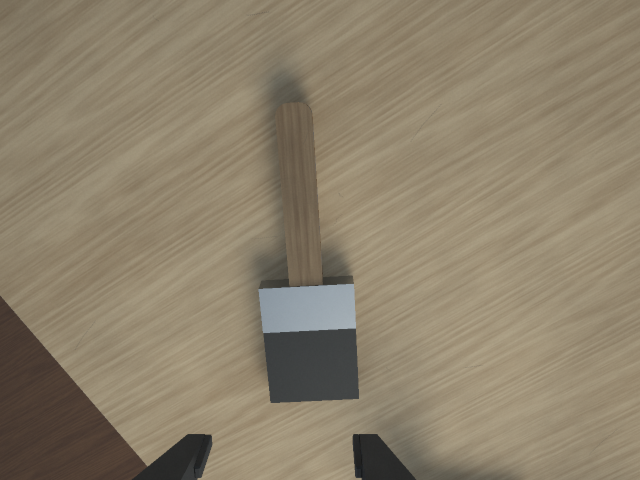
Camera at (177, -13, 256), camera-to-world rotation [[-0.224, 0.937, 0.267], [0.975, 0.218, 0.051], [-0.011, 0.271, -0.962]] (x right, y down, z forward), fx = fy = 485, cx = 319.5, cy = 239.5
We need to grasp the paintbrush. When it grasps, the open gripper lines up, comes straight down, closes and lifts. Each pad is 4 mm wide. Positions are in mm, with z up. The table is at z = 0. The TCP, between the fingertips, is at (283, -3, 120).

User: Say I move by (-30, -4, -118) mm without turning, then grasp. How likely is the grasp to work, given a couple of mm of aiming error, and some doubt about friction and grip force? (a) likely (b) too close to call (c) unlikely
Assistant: a

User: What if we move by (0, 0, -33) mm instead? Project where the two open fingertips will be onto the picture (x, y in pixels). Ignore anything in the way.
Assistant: (231, 382) and (348, 381)
